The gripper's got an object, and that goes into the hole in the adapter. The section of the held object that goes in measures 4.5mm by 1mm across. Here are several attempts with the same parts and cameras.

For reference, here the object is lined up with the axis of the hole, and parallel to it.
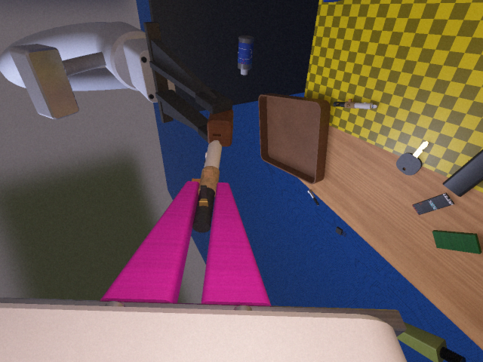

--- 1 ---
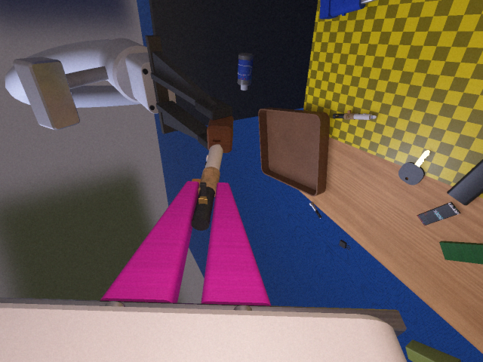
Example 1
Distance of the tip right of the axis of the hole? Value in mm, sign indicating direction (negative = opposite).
1
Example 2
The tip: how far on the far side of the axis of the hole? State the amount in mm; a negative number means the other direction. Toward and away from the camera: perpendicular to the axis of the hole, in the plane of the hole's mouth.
1
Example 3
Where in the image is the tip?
(217, 144)
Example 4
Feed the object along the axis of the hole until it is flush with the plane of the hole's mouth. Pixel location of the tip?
(218, 142)

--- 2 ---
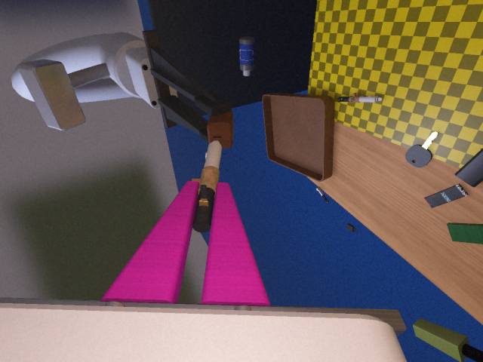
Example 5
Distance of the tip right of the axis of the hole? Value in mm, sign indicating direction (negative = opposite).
0
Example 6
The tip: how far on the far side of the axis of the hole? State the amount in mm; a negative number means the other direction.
-1
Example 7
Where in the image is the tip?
(216, 140)
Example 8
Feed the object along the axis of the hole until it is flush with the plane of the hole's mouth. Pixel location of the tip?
(217, 135)

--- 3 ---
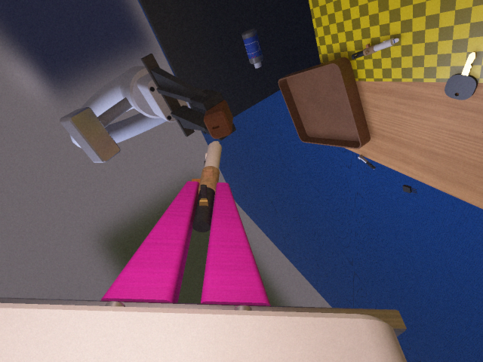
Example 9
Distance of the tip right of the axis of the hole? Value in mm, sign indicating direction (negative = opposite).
2
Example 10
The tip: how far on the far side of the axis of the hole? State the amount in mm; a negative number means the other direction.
-3
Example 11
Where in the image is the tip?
(216, 141)
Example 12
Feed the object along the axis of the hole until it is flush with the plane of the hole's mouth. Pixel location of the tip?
(218, 124)

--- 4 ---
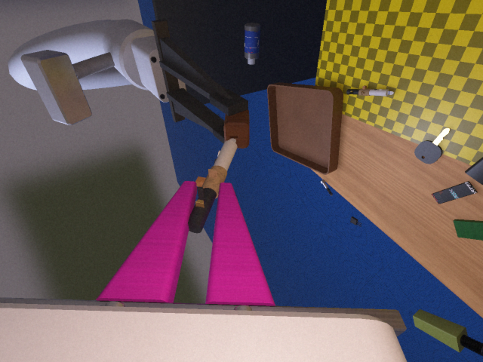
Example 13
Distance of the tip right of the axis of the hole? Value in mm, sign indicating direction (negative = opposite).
0
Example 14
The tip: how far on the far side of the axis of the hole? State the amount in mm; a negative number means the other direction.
-2
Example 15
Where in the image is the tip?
(233, 138)
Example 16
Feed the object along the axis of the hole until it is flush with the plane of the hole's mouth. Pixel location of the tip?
(233, 135)

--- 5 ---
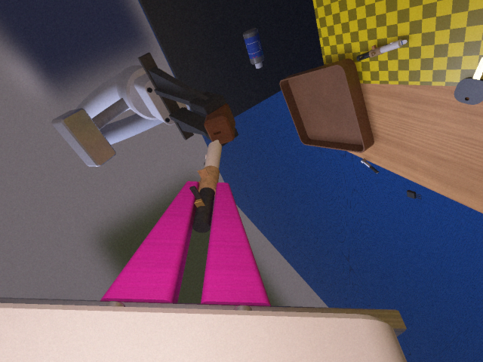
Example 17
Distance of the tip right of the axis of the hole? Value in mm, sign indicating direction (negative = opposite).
0
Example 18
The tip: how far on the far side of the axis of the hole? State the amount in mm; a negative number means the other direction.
0
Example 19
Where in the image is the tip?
(216, 140)
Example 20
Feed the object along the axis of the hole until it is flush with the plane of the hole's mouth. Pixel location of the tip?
(217, 133)

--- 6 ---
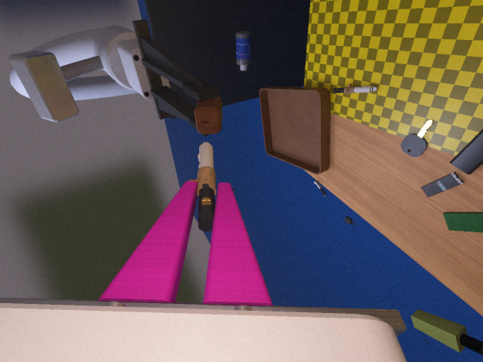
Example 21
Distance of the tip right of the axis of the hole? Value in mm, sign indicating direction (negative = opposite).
4
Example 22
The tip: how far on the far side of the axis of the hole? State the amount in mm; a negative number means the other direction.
6
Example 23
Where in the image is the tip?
(205, 142)
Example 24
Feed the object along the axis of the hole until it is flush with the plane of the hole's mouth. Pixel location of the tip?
(208, 131)

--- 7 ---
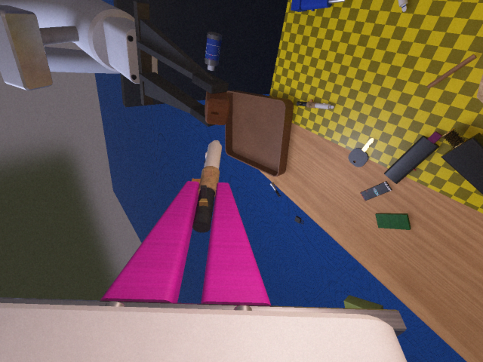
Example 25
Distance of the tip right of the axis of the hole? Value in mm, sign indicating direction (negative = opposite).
-1
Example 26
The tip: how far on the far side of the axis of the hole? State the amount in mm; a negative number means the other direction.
4
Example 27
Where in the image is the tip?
(216, 140)
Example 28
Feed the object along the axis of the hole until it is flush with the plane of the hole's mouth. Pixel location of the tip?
(214, 119)
